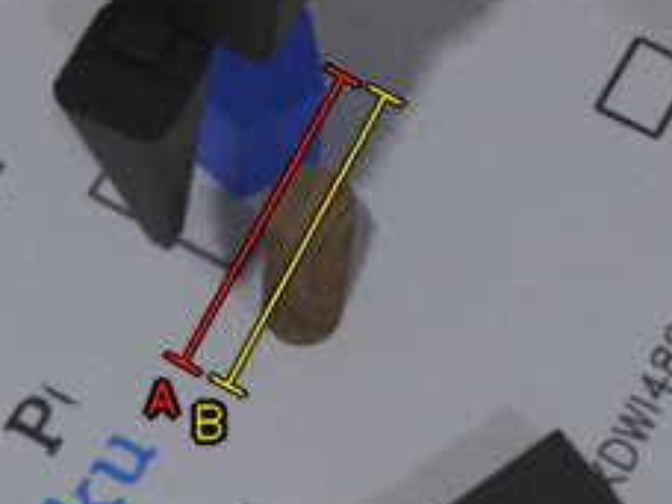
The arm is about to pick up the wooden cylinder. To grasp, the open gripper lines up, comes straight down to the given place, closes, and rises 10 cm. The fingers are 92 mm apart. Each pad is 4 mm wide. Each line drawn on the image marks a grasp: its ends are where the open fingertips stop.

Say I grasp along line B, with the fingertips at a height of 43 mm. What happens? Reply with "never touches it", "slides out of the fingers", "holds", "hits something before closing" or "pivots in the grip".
holds
